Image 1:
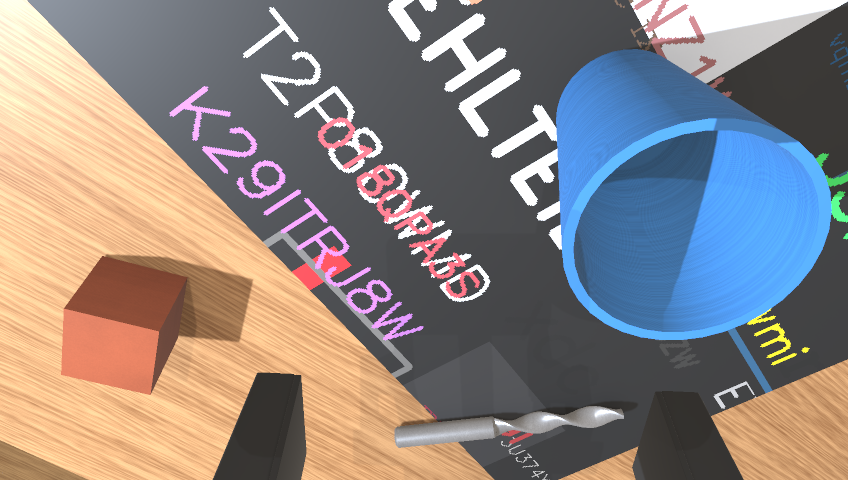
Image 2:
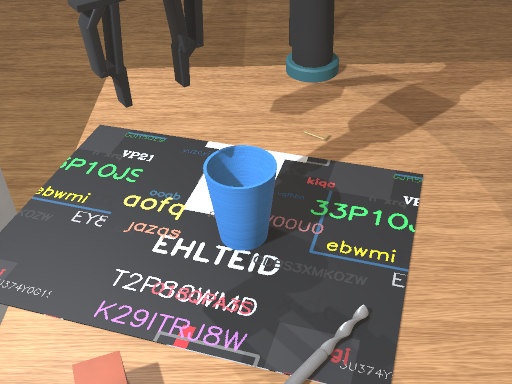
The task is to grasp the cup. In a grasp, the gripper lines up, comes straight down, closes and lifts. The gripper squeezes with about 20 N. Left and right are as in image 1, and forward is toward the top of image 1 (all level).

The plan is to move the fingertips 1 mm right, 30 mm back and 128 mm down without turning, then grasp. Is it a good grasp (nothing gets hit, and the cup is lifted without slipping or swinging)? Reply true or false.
false

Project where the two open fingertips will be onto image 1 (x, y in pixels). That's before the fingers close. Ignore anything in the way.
(377, 192) and (538, 199)

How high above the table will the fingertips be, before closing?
75 mm
